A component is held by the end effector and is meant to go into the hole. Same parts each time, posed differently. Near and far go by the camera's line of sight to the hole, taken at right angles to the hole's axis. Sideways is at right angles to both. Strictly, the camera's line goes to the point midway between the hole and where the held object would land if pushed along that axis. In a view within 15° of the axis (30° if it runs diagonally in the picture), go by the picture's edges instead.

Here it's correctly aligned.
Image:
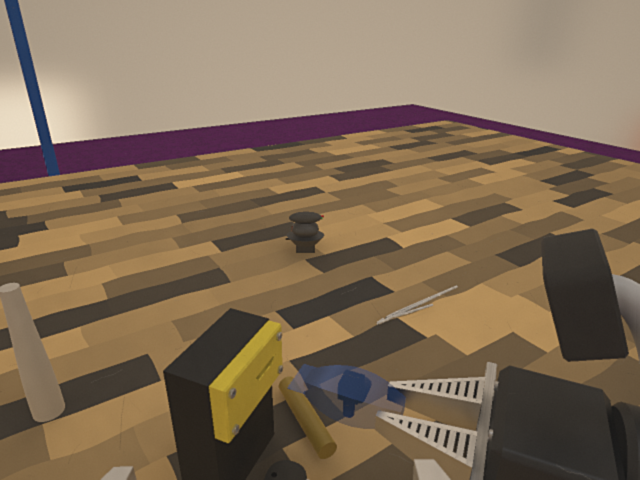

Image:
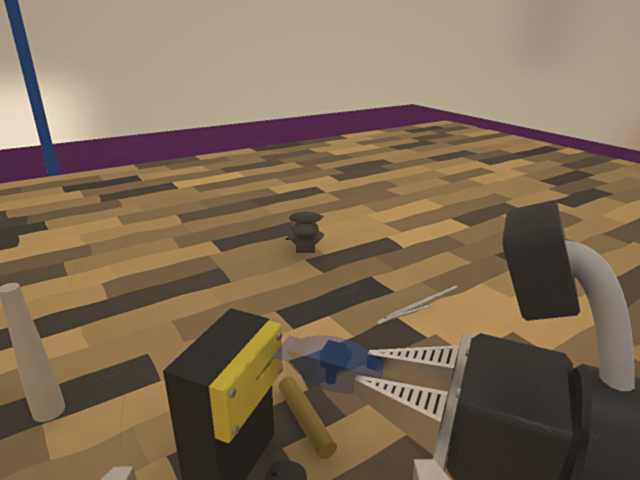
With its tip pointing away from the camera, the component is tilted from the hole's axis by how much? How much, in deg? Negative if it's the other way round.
0.0

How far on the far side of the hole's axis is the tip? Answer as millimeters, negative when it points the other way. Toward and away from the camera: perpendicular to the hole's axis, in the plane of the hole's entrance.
7

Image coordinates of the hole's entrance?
(266, 368)

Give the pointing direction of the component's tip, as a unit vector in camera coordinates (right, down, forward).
[-0.92, -0.18, 0.35]

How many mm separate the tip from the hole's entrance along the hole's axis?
3 mm

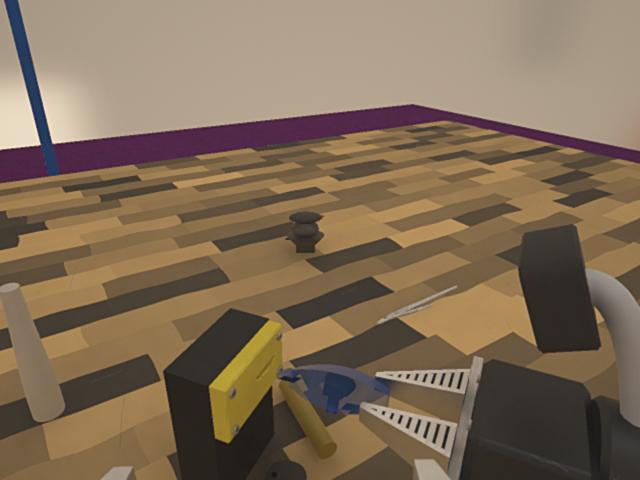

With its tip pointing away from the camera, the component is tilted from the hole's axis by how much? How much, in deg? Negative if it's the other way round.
-2.3

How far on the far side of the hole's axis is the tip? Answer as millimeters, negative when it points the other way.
0

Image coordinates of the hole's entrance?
(266, 368)

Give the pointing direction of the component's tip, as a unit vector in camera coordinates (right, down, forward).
[-0.94, -0.15, 0.30]

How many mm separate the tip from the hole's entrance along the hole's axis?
11 mm
